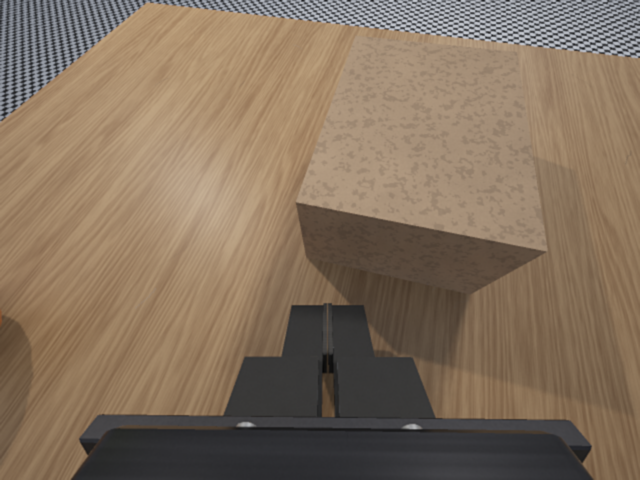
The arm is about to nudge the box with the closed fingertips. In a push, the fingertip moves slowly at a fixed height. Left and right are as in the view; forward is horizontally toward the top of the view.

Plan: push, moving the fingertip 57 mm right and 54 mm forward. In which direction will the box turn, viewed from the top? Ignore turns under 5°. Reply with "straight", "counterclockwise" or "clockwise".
counterclockwise

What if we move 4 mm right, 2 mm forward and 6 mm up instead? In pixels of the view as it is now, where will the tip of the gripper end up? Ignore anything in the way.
[336, 302]

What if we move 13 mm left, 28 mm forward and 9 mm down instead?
[301, 260]

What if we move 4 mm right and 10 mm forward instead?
[336, 288]

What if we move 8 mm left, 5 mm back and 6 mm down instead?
[308, 326]

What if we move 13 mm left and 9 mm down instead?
[299, 315]
